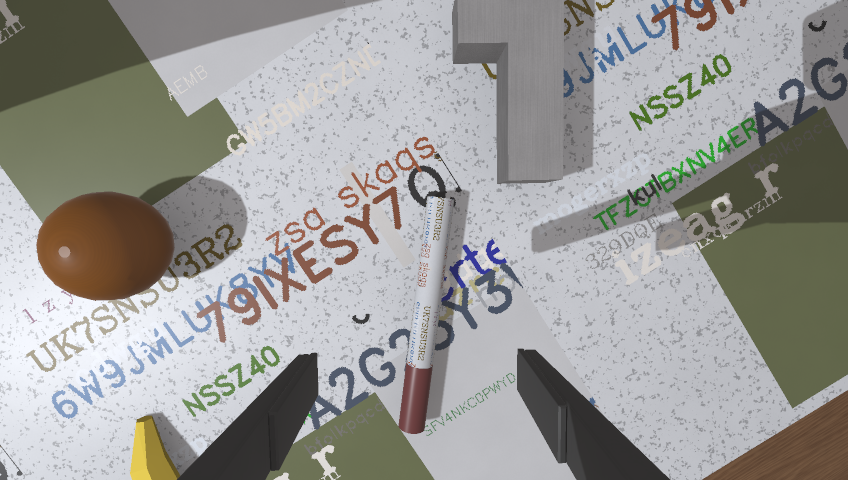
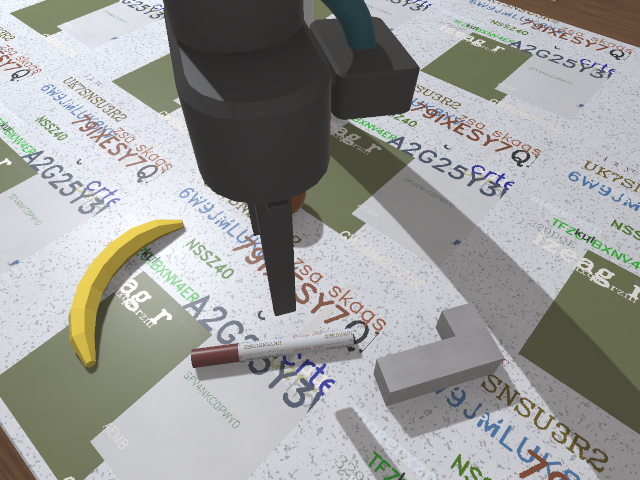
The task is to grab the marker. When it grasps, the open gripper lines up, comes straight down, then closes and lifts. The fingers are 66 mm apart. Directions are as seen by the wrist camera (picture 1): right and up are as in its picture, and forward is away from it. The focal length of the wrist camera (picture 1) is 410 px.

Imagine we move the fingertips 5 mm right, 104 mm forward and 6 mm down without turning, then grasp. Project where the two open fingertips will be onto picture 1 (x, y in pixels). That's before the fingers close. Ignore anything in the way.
[372, 326] and [484, 323]

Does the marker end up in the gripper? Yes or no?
No

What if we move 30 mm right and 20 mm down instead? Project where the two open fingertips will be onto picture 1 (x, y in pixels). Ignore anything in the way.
[407, 434] and [605, 429]

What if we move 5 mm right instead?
[331, 372] and [530, 368]

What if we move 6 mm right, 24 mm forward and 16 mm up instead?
[348, 311] and [517, 308]

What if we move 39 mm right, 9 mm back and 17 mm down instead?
[437, 438] and [648, 433]
